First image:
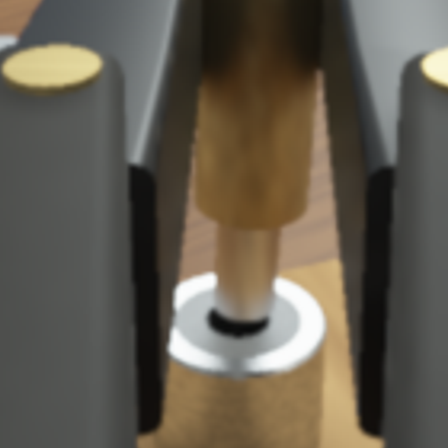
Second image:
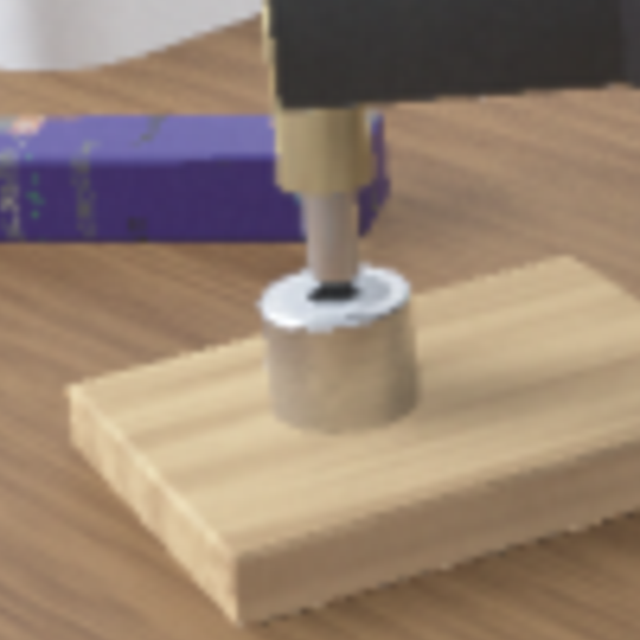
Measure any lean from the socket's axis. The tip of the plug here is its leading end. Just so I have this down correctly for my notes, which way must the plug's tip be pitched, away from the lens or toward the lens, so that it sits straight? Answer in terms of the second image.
Away

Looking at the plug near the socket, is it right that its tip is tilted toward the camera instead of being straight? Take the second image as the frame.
Yes
